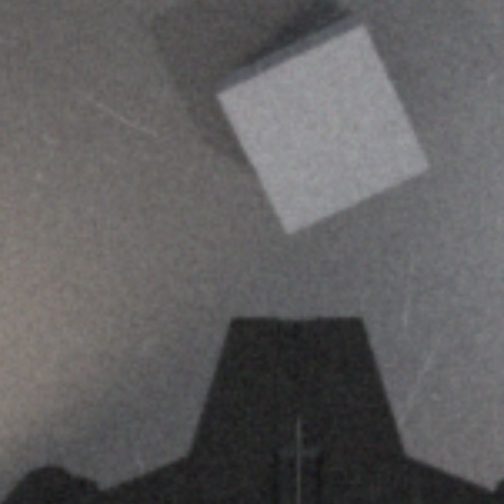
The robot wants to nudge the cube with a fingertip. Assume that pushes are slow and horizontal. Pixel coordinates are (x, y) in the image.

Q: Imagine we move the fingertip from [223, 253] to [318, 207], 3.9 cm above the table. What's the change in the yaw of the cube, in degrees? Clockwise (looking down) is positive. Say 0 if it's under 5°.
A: -27
